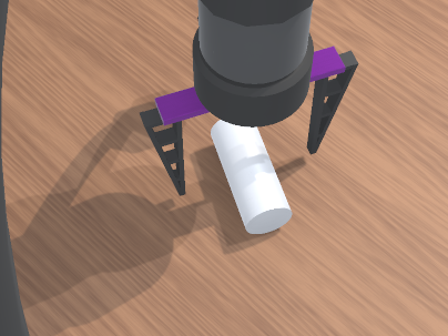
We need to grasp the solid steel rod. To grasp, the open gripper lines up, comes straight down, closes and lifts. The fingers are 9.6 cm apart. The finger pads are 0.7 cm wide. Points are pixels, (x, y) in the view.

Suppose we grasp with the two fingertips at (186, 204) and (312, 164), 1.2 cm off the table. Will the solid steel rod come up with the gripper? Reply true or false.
true
